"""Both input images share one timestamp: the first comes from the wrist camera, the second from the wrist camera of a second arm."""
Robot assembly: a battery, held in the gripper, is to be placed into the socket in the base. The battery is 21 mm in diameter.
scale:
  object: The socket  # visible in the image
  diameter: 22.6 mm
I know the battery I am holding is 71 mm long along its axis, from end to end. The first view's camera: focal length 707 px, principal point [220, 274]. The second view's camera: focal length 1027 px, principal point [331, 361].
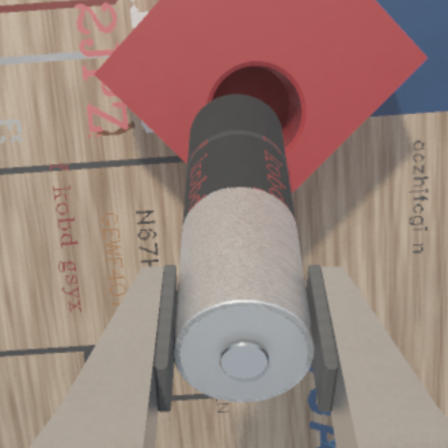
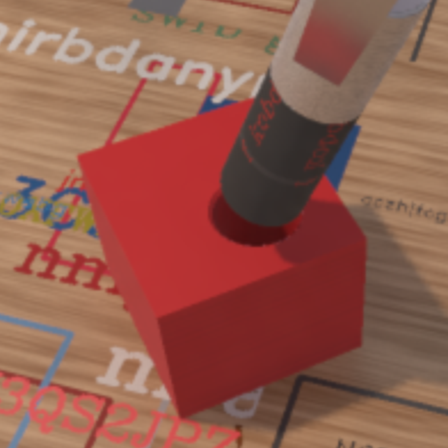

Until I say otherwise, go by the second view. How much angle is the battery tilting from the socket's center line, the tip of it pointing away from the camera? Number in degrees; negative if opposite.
10
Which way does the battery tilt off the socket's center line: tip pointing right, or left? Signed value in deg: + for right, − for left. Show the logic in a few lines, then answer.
Tip at [262, 188]
30 mm back along its center line: [305, 109]
If it were straight, that would be at [255, 89]
The difference has a component of 47.6 px right
At about 4.77 px/mm, that's 47.6 / 4.77 = 10.0 mm
Its rear end leans asin(10.0 / 30) = 19° that way, so its tip points left
So: -19
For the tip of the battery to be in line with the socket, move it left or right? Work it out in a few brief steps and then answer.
Tip at [262, 188], socket at [257, 209]
Gap along the axis ≈ 14.1 mm
Pushed straight in, it lands at [265, 228]
Its miss has a component of 7.1 px right
Scale that way ≈ 4.05 px/mm
Offset = 7.1 / 4.05 = 1.8 mm
So: left
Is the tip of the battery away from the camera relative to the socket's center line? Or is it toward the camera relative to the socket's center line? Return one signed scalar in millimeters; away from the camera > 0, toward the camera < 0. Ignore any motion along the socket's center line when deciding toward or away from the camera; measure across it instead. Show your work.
Tip at [262, 188], socket at [257, 209]
Gap along the axis ≈ 14.1 mm
Pushed straight in, it lands at [265, 228]
Its miss has a component of 20.1 px toward the camera
Scale that way ≈ 3.04 px/mm
Offset = 20.1 / 3.04 = 6.6 mm
So: -6.6
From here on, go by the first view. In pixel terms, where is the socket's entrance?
[256, 113]
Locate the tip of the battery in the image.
[235, 137]
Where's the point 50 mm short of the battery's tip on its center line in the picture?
[240, 273]
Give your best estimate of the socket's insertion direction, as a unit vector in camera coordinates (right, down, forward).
[0.00, -0.28, 0.96]
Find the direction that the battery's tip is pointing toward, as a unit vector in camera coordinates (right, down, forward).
[0.00, -0.61, 0.79]
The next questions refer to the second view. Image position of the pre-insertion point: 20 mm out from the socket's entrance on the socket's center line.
[252, 150]
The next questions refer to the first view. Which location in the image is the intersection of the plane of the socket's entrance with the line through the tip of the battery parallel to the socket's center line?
[234, 132]
